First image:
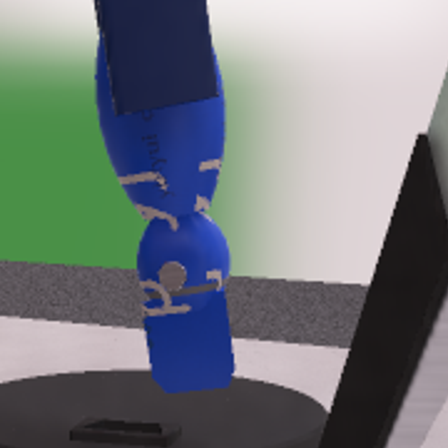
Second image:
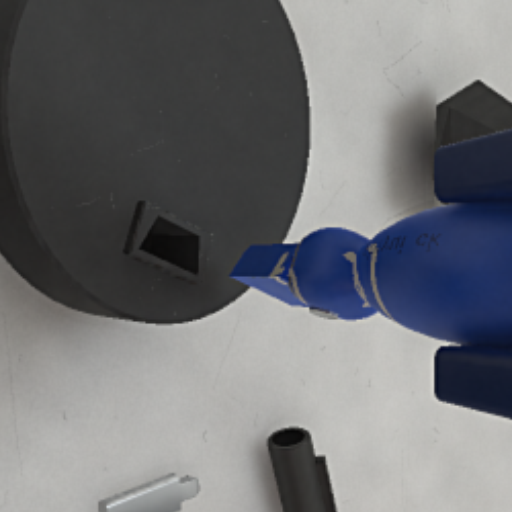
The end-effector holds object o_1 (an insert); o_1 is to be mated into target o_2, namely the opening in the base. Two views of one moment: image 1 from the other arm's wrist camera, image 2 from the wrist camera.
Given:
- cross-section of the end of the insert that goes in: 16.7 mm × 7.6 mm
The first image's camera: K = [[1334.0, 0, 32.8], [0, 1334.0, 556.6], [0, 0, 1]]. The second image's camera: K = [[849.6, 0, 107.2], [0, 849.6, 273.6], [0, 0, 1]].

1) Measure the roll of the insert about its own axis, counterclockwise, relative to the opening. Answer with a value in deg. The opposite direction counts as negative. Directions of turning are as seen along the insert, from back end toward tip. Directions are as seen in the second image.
-2.9
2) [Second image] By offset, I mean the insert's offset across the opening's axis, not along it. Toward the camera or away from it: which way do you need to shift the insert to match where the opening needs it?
Toward
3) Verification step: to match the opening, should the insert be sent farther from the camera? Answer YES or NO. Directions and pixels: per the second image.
NO
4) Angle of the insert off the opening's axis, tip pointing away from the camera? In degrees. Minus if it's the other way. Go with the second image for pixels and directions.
9.5
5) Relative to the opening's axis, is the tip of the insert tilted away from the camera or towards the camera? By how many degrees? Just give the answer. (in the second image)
9.5° away
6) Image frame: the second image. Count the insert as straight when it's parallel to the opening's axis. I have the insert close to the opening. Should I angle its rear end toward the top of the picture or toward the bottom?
Bottom
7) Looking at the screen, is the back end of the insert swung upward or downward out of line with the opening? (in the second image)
upward
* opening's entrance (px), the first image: x=126, y=426
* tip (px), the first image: x=201, y=387
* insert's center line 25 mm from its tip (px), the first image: x=182, y=258
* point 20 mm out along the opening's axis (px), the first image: x=126, y=327
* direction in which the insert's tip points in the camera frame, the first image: [0.18, 0.95, 0.27]
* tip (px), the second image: x=255, y=274
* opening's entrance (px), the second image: x=174, y=244
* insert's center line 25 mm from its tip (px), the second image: x=344, y=274
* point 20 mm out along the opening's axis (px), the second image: x=248, y=247
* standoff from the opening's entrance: 0.91 cm
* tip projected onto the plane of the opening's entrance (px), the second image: x=223, y=271
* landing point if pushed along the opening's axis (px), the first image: x=200, y=432
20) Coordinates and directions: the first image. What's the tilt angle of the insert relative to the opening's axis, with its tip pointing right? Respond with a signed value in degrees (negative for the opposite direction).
9.6
